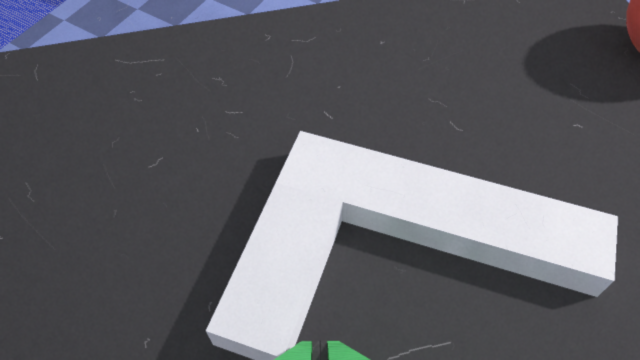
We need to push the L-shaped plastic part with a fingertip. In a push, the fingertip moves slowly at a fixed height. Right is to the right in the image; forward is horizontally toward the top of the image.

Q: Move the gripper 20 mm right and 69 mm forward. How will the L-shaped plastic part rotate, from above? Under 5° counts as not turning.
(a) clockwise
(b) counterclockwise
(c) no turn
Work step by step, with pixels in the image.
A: The push goes from [319, 355] to [372, 171].
In the image, it goes mostly up.
The center of mass is at [389, 228].
The push's line passes left of the center of mass.
Pushing up, left of the center of mass, turns it clockwise.
Answer: a
